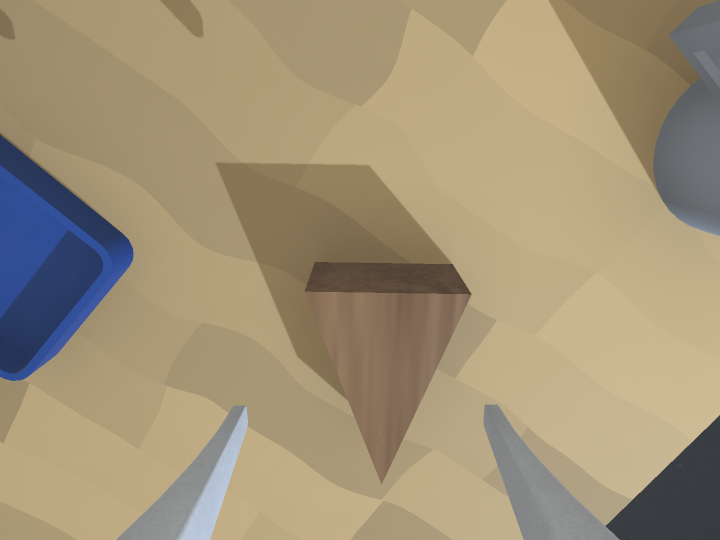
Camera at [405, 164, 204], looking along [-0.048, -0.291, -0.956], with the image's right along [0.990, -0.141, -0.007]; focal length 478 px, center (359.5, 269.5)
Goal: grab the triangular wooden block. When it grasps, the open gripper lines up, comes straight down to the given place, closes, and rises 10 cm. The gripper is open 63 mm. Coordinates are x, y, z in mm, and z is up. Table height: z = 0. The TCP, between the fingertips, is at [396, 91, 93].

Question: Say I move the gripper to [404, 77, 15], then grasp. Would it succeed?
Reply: Yes.
